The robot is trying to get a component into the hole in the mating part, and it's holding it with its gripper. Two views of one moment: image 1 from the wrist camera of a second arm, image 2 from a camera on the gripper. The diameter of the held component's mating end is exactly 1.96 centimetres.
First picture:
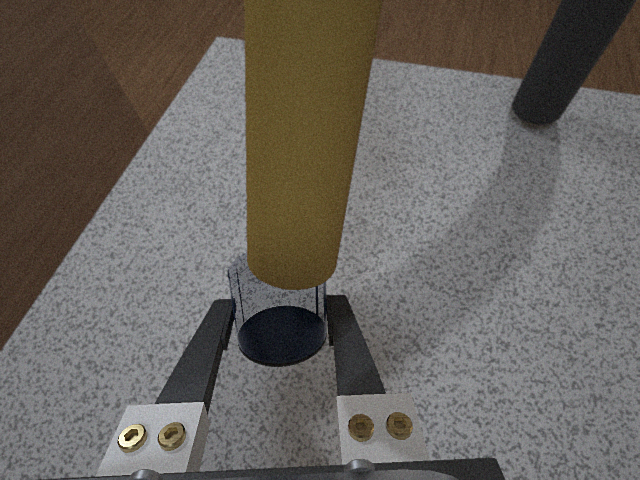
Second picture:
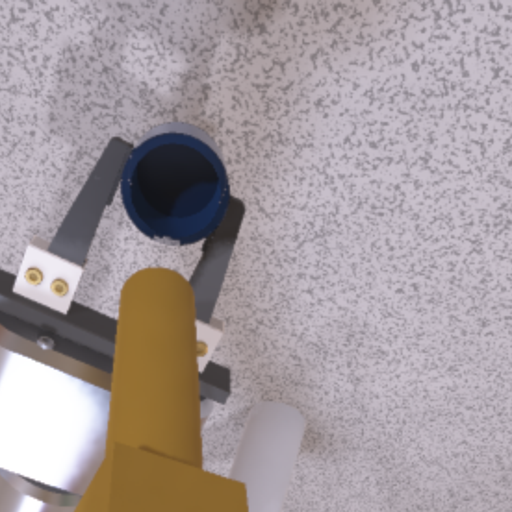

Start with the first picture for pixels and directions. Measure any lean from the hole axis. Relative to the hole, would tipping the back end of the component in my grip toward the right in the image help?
No
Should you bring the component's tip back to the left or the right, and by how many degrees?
The right, 6.0°
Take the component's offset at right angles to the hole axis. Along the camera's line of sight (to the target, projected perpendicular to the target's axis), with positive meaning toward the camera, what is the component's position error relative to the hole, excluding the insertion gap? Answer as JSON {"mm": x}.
{"mm": 24}
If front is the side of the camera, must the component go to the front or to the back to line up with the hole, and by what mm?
To the back, 24 mm.
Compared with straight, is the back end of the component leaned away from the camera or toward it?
Toward the camera
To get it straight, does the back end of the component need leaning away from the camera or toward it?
Away from the camera
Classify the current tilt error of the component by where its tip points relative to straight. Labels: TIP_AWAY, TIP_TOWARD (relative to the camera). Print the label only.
TIP_AWAY
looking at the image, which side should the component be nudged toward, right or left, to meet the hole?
left
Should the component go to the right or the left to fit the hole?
It should go to the left.
